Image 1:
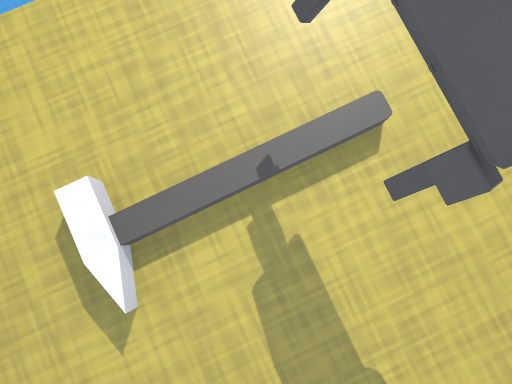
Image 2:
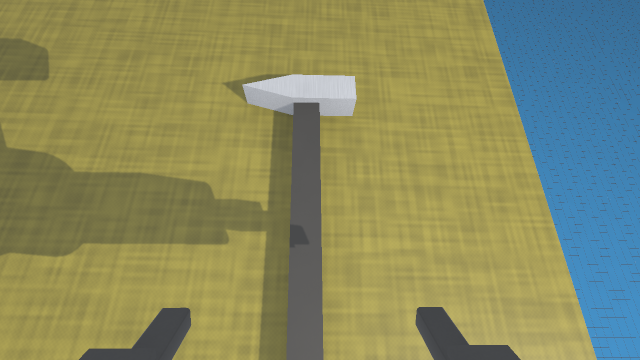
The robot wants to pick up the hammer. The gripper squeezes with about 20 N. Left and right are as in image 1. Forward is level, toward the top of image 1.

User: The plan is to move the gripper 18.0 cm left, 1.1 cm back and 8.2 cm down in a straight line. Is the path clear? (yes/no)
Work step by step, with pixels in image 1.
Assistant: Path of the gripper's tip: (345, 98) to (95, 151)
Height above the table: 8.3 cm to 0.1 cm
After 14.6 cm, a finger hits the hammer at (186, 214).
Answer: no
